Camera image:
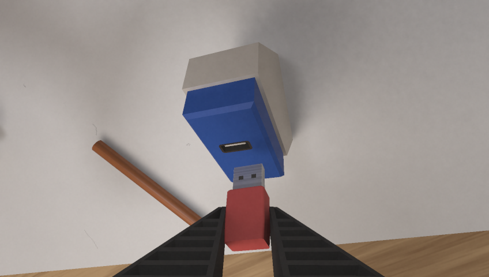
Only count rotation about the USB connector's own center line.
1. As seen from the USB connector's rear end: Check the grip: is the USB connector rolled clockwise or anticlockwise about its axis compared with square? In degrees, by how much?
anticlockwise, 17°
